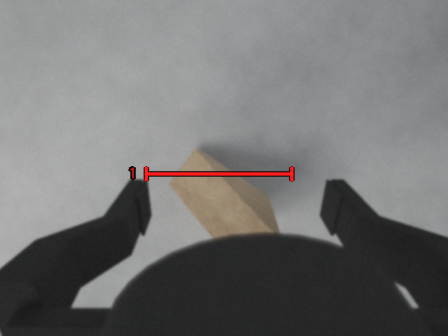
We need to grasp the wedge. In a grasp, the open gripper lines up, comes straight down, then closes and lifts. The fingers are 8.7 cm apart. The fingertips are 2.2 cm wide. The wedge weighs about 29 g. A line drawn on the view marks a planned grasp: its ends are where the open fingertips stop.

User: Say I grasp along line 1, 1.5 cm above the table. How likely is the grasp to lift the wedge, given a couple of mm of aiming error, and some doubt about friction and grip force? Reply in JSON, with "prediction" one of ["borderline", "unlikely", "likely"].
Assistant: {"prediction": "unlikely"}
